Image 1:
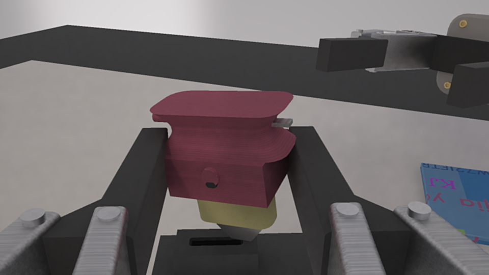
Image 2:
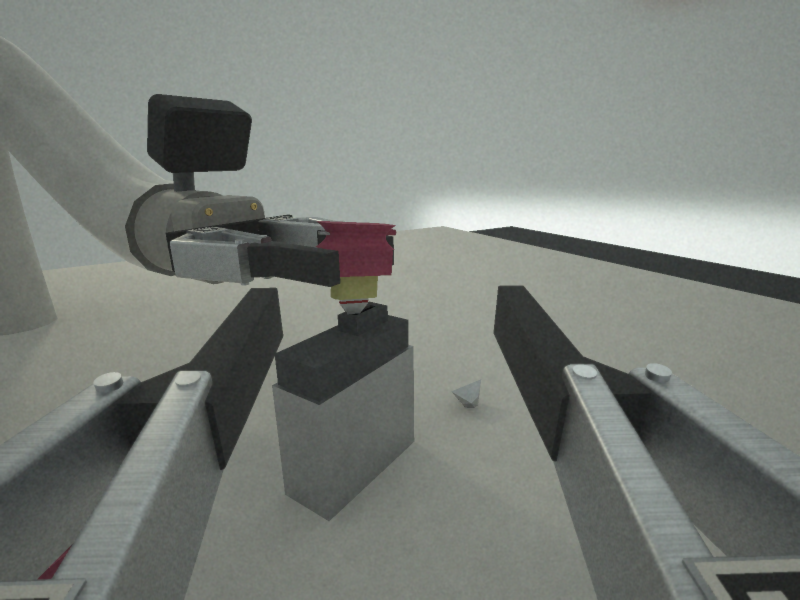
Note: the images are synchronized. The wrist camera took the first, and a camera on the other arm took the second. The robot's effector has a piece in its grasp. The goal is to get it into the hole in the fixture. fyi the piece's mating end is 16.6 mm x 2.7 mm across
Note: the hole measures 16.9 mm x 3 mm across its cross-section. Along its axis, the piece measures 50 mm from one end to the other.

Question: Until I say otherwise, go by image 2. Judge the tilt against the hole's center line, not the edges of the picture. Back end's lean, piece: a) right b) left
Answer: a
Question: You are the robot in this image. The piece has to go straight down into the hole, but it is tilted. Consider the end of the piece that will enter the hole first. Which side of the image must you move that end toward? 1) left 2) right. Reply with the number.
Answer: 2
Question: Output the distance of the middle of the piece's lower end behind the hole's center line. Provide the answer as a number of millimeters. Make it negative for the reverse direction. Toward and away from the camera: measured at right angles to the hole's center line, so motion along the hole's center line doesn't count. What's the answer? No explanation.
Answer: -6.8
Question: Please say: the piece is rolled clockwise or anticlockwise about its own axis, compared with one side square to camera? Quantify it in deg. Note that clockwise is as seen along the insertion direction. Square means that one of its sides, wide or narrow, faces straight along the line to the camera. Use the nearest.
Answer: 25 degrees anticlockwise
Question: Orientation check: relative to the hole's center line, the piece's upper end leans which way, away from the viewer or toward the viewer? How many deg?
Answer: 6 degrees away
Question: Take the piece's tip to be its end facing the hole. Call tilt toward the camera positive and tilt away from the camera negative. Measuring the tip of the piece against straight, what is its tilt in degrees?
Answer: +6°
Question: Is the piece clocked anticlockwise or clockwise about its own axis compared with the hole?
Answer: clockwise
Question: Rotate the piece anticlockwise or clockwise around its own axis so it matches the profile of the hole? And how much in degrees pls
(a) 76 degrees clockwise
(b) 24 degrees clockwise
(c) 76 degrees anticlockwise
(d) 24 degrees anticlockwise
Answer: d
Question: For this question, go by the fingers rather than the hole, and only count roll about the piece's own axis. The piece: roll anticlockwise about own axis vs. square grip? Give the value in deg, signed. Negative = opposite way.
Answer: -24
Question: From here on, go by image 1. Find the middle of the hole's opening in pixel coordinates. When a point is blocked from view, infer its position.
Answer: [216, 241]
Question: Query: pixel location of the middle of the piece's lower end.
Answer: [241, 238]
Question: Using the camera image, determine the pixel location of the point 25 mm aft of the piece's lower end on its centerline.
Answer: [231, 176]
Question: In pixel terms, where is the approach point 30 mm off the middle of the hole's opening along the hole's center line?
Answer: [214, 164]
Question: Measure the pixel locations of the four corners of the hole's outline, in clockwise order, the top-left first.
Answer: [191, 238], [240, 238], [240, 243], [191, 244]
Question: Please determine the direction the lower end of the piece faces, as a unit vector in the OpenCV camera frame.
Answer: [0.13, 0.90, 0.42]
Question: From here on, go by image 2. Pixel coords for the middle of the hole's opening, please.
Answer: [363, 310]
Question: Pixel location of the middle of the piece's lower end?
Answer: [353, 313]
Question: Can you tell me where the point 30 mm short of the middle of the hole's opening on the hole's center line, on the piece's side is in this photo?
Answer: [360, 259]
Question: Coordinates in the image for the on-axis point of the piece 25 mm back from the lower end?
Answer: [355, 269]
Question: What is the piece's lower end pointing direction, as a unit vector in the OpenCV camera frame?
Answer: [-0.06, 0.98, 0.21]
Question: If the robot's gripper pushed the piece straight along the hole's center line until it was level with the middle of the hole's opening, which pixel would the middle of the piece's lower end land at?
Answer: [353, 314]
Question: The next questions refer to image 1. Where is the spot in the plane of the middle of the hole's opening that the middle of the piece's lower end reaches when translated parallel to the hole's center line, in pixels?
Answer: [241, 240]
